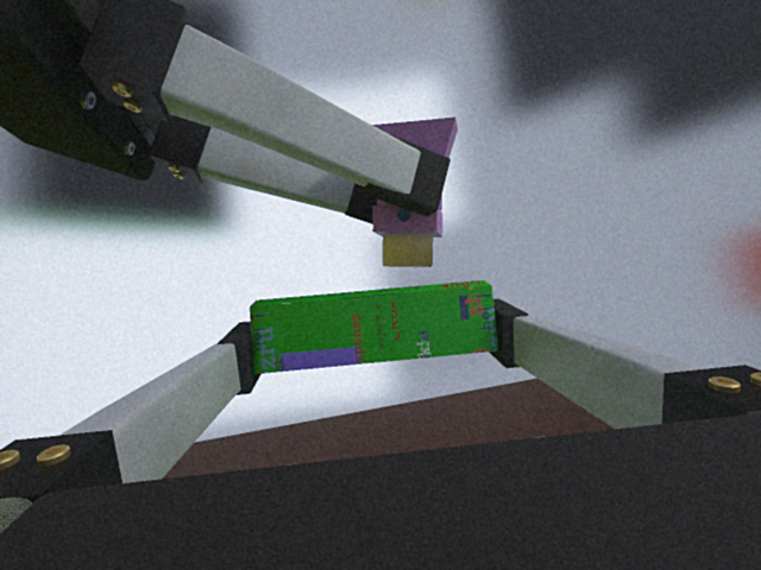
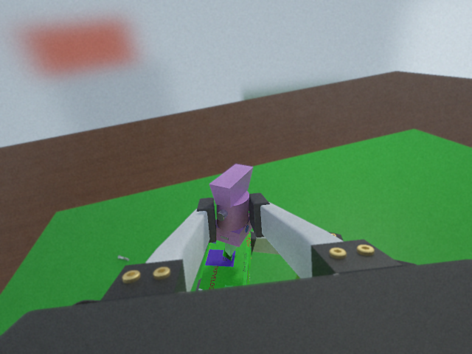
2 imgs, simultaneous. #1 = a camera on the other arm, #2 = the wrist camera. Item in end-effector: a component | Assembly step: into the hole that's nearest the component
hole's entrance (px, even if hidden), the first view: (422, 286)

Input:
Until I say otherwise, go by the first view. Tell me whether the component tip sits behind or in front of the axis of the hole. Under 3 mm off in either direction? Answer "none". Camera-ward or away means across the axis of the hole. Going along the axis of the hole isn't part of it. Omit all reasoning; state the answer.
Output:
in front

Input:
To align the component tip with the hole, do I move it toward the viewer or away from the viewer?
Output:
away
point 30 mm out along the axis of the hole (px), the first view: (415, 211)
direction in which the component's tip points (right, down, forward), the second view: [0.00, 0.92, 0.40]
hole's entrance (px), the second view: (228, 249)
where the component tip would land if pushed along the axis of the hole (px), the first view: (410, 287)

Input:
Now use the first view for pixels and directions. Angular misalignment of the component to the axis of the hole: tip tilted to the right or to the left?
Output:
left
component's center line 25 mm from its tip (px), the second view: (232, 215)
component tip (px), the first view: (408, 267)
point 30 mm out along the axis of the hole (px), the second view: (225, 216)

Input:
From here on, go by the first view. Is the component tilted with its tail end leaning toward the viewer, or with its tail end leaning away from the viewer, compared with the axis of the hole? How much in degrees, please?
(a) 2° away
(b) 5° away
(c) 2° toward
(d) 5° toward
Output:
c

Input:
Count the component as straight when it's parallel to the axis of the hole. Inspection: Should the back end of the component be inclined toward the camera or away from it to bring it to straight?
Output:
The back end should be inclined 2° away from the camera.
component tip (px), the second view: (232, 247)
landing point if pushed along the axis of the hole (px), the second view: (233, 255)
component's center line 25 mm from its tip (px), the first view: (409, 201)

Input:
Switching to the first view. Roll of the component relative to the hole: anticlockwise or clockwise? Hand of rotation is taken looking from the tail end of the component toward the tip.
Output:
clockwise

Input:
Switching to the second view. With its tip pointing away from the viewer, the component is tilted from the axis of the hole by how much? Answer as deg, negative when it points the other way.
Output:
-6

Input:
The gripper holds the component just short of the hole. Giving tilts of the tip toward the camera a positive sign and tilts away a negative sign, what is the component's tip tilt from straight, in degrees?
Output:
+6°

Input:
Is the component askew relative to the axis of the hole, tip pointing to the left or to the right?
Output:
left

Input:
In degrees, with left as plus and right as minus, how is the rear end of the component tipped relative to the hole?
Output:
-4°
